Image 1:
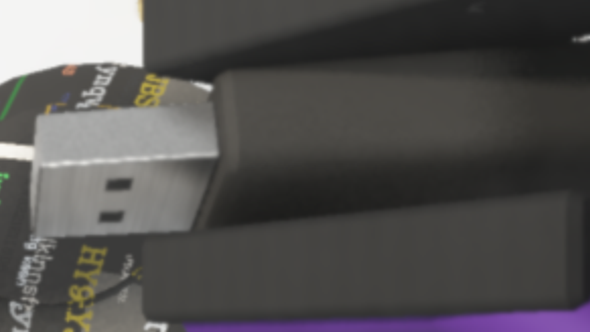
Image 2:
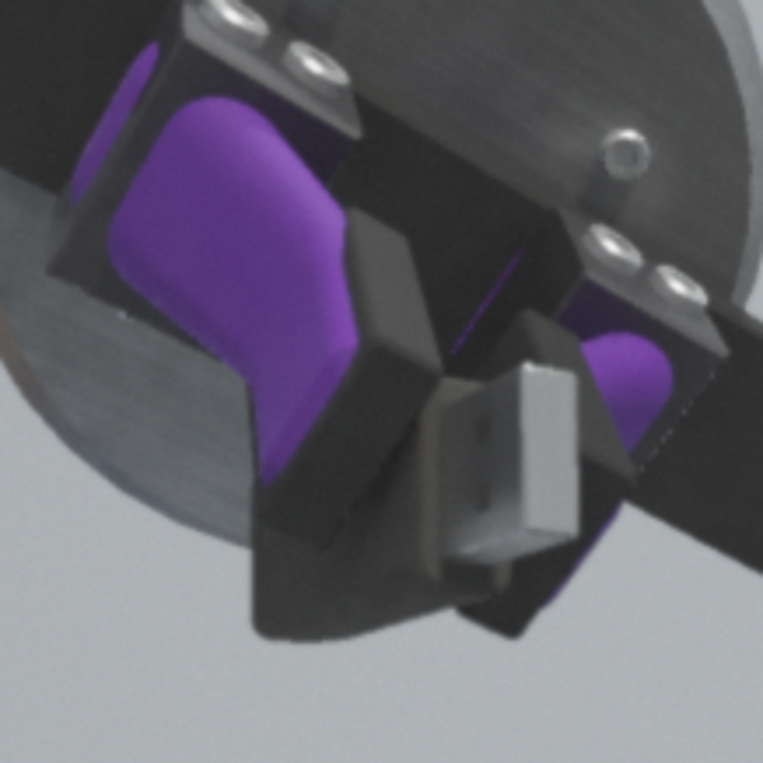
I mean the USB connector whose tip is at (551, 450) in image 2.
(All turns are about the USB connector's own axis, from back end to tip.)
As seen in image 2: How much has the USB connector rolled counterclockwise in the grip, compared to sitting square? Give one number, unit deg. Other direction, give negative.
19.7
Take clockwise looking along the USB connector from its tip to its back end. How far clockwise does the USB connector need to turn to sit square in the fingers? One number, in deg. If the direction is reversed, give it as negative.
19.7
